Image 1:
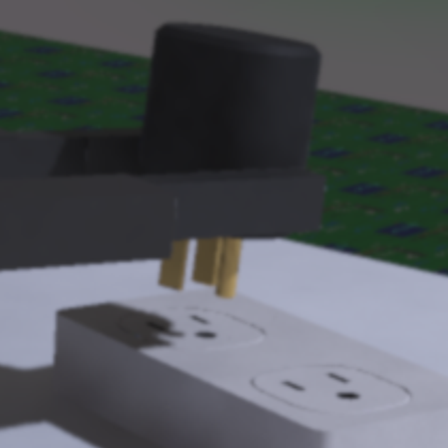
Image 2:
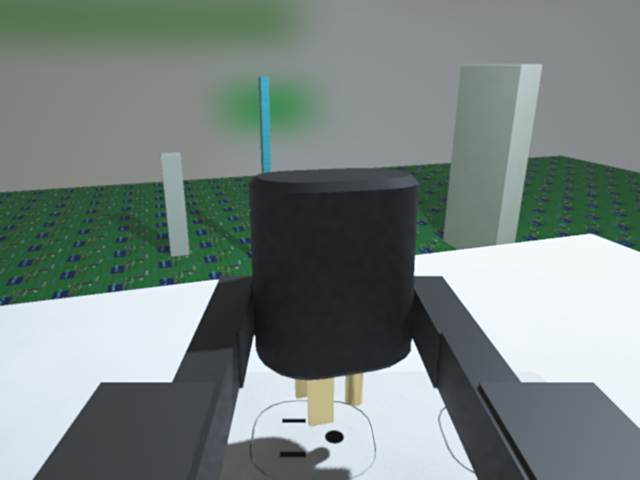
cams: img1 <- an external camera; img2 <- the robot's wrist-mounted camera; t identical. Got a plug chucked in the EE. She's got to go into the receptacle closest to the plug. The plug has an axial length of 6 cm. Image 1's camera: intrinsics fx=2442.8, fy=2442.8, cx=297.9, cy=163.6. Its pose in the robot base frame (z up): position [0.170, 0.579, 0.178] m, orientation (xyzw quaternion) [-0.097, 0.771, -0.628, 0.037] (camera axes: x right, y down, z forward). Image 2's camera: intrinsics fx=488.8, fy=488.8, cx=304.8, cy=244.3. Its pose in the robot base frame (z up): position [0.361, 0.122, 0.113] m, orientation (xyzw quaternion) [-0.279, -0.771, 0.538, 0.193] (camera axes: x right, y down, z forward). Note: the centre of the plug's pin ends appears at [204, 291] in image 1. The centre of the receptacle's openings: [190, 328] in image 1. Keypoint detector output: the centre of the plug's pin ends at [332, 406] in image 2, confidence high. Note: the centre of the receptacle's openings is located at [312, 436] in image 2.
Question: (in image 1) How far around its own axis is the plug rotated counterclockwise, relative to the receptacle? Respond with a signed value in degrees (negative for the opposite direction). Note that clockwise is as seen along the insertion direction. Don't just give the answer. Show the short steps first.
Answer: Across its bottom, its midline runs from [176, 283] to [232, 299]
Matched to the receptacle, that would run from [183, 283] to [225, 299]
So it's rolled about 16° counterclockwise
Answer: 16
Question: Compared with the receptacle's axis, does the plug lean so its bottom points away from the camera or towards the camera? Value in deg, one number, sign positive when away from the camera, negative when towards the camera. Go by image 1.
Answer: -4
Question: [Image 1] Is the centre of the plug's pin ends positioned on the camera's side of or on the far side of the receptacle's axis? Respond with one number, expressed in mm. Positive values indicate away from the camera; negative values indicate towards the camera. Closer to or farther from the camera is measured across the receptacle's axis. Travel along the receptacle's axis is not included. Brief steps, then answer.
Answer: Image 1: bottom at [204, 291], receptacle at [190, 328]
Image 2: bottom at [332, 406], receptacle at [312, 436]
Let g be the gap along the axis, d the offset away from image 1's camera, and s the offset to the right in image 1
s ≈ 2.6 mm
In image 1 it looks 8.8 mm out along the axis: 0.96 g + 0.28 d = 8.8
In image 2 it looks 5.2 mm across the axis (right is positive): -0.8 d + 0.6 s = 5.2
Solving: g = 10.5 mm, d = -4.6 mm
Answer: -4.6
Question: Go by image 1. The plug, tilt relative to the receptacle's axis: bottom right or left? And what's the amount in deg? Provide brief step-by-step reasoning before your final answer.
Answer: Bottom at [204, 291]
50 mm back along its center line: [233, 77]
If it were straight, that would be at [216, 78]
The difference has a component of 16.8 px right
At about 4.4 px/mm, that's 16.8 / 4.4 = 3.8 mm
Its top leans asin(3.8 / 50) = 4° that way, so its bottom points left
Answer: 4° left
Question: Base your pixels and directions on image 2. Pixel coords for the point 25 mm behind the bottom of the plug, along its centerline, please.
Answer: [332, 316]
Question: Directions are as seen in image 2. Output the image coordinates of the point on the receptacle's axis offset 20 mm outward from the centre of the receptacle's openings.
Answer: [312, 373]
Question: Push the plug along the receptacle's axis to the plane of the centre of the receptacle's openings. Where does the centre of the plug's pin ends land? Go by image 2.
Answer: [331, 438]
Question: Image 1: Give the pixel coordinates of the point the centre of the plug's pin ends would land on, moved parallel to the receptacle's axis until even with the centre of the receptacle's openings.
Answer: [201, 334]
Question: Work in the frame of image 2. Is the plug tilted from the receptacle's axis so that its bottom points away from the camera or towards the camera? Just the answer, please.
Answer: Towards
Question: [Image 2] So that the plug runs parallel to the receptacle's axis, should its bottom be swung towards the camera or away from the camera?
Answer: Away
